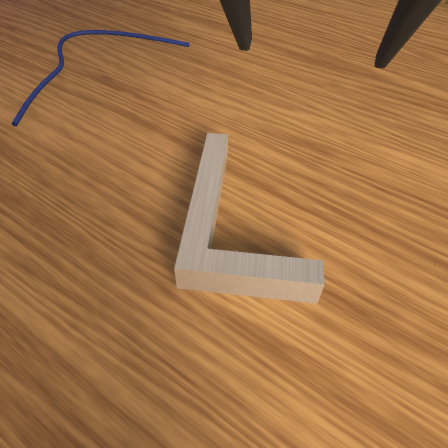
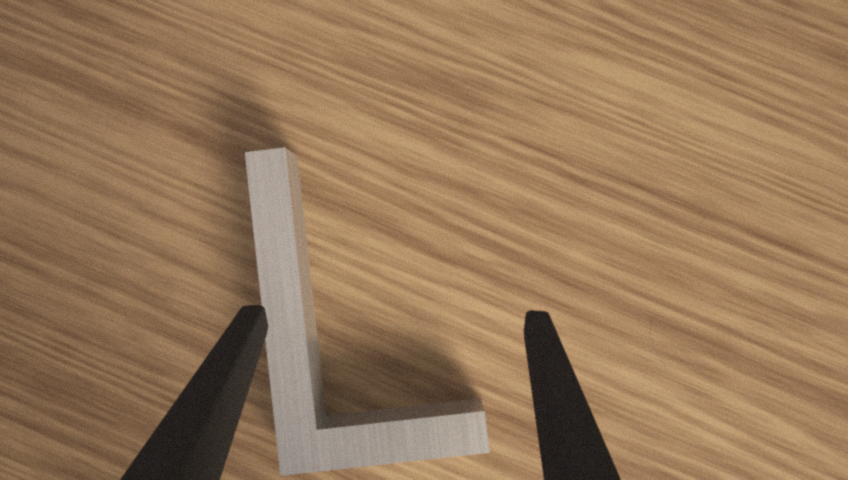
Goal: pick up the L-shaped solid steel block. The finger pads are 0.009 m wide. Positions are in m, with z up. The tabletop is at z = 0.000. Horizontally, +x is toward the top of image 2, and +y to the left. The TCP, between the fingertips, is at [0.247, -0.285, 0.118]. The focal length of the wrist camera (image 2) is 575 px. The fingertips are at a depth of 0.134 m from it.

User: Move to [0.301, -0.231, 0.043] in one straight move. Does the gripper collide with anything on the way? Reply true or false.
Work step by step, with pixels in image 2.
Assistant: Path of the gripper's tip: [394, 319] to [265, 149]
Height above the table: 0.118 m to 0.043 m
Nothing is in the way.
Answer: false

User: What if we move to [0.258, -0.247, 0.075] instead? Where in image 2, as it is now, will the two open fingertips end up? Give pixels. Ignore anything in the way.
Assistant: [187, 266] and [379, 269]

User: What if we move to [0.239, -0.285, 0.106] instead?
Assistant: [281, 343] and [517, 348]
